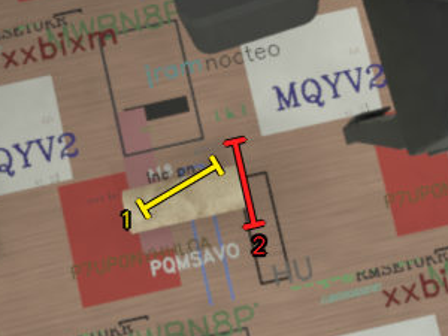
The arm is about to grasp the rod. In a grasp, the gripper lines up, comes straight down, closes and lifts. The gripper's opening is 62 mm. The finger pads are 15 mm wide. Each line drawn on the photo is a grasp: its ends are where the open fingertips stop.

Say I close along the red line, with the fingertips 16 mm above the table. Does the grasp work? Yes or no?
Yes
